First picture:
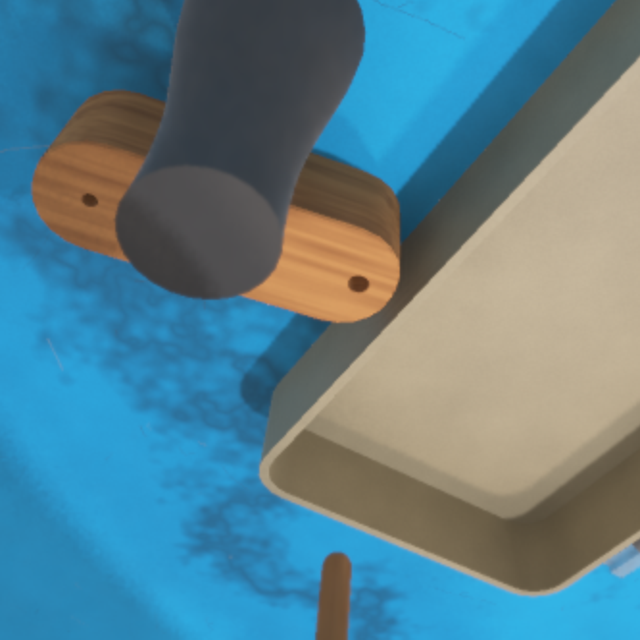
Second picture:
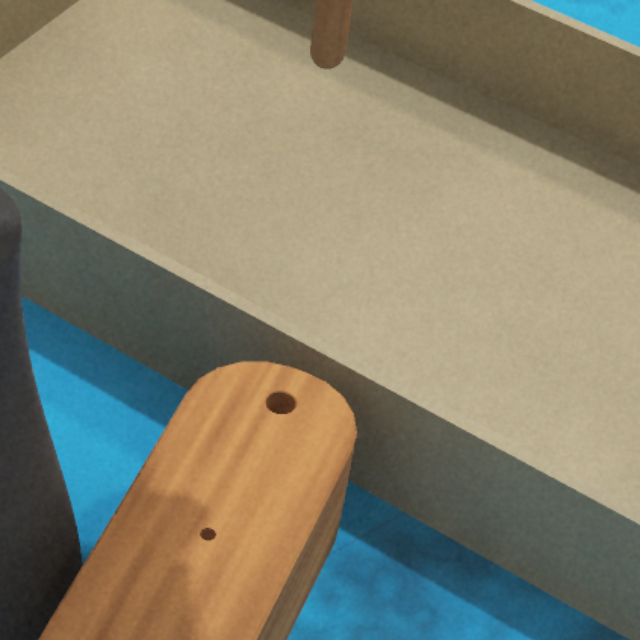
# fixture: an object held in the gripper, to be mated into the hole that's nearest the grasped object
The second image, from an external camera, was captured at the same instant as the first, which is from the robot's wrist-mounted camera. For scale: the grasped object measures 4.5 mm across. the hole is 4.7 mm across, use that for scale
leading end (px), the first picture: [337, 554]
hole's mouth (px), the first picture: [358, 284]
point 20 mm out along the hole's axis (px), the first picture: [353, 351]
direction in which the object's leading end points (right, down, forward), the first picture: [0.00, -0.55, 0.84]
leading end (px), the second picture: [325, 65]
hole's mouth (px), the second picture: [280, 402]
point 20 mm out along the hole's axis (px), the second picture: [293, 307]
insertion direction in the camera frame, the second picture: [-0.03, 0.61, 0.79]
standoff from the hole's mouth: 62 mm
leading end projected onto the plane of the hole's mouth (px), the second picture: [280, 402]
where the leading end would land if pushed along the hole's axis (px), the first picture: [358, 284]
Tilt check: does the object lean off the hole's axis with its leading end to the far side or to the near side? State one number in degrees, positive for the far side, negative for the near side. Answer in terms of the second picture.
0
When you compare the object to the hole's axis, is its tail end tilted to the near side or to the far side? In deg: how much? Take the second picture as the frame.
0 degrees
